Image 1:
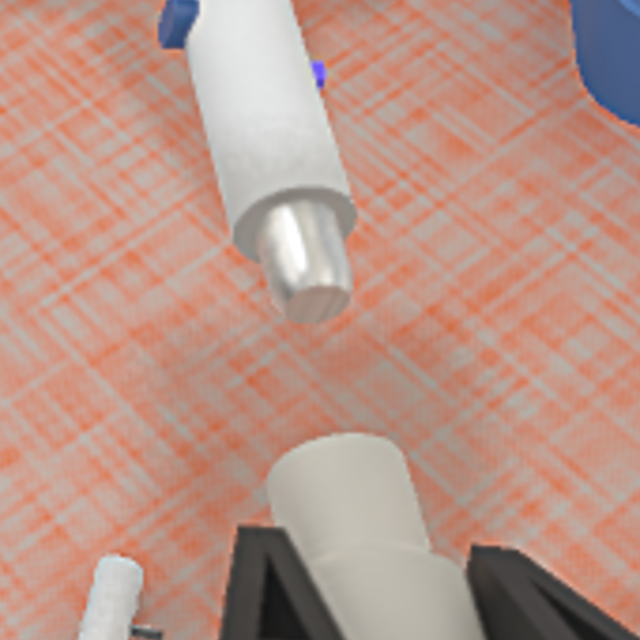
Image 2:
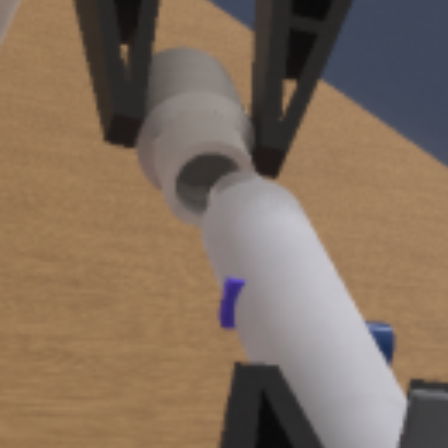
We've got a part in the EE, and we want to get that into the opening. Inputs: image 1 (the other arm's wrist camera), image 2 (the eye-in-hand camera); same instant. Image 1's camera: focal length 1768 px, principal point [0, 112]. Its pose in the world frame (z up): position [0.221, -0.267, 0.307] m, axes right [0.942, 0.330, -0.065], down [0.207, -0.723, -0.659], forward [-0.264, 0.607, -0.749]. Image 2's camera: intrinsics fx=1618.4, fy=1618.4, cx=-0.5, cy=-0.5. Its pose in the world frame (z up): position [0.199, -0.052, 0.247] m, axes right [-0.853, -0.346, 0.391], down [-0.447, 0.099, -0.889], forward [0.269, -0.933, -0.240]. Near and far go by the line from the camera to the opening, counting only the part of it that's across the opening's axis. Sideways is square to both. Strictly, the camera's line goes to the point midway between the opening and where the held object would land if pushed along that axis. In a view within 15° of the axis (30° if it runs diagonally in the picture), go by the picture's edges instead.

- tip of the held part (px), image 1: [316, 304]
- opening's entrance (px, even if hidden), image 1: [335, 473]
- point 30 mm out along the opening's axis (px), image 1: [249, 146]
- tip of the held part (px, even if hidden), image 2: [237, 195]
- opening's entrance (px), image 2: [209, 184]
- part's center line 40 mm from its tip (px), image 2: [350, 438]
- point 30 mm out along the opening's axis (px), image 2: [265, 342]
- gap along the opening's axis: 11.0 mm
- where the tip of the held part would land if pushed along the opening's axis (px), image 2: [218, 146]
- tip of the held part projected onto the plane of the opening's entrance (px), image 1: [353, 438]
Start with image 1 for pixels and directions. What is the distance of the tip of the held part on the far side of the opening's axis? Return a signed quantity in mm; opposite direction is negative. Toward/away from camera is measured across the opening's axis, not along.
-3.7
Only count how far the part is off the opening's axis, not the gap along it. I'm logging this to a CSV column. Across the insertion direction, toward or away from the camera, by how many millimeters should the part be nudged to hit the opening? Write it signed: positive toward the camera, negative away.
-3.7
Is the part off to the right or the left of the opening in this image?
The right
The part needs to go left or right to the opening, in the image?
Left
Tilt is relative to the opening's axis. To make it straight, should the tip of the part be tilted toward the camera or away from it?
The tip should be tilted 2° toward the camera.
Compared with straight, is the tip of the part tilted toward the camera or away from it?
The tip is tilted 2° away from the camera.
